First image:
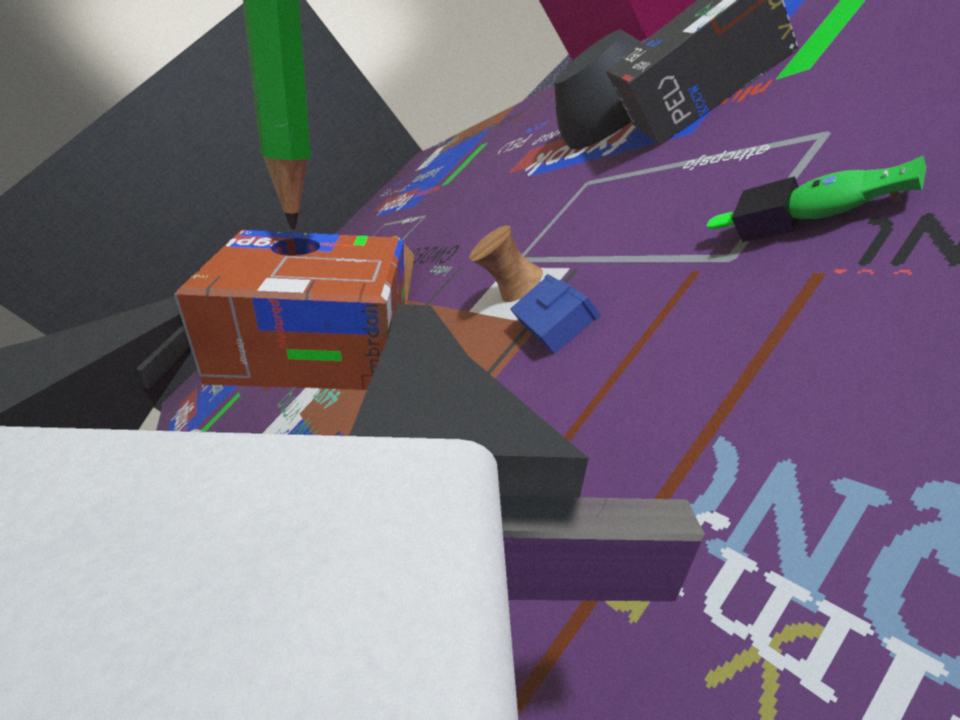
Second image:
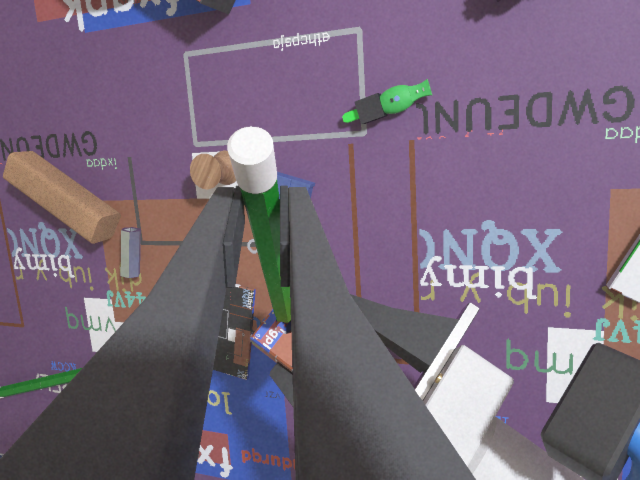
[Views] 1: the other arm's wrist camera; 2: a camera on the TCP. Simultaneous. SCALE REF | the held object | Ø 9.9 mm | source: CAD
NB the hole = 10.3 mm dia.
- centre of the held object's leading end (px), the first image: (293, 228)
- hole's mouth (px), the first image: (295, 246)
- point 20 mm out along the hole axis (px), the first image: (281, 149)
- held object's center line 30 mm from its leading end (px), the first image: (277, 67)
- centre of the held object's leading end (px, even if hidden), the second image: (286, 321)
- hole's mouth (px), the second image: (286, 323)
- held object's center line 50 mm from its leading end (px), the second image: (278, 285)
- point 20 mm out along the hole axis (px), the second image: (286, 314)
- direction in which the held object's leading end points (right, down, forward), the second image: [0.01, 0.43, 0.90]
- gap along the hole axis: 4 mm
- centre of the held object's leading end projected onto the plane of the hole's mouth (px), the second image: (286, 323)
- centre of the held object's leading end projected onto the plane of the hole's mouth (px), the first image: (295, 246)
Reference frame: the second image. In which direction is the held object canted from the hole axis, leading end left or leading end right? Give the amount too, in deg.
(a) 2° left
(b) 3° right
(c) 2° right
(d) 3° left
b
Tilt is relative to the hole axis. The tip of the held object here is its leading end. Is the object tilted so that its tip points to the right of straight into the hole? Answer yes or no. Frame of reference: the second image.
yes
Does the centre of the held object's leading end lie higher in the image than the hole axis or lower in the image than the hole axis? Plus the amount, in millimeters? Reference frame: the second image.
0 mm
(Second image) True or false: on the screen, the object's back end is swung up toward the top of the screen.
True
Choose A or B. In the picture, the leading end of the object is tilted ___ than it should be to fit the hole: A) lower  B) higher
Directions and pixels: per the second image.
A
